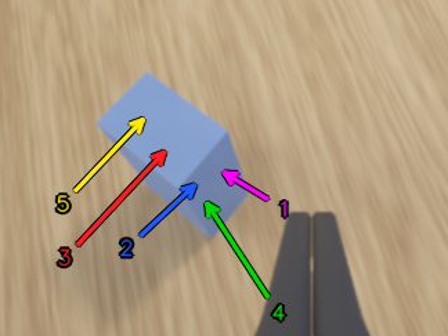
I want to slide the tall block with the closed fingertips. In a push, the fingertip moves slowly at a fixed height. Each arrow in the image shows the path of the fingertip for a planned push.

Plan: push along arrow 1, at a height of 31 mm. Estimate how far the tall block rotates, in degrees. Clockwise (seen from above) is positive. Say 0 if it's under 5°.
-10
